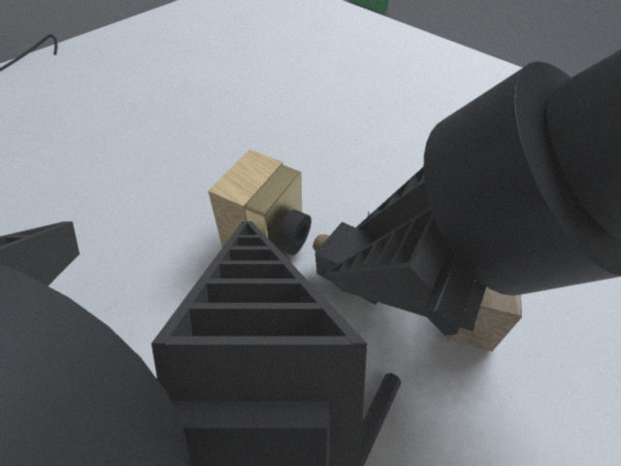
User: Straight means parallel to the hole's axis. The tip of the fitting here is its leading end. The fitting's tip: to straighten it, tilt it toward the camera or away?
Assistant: Toward, by 8°.

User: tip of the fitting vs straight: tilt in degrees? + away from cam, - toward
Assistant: +8°

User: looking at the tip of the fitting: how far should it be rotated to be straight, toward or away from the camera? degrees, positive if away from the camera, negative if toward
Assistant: -8°
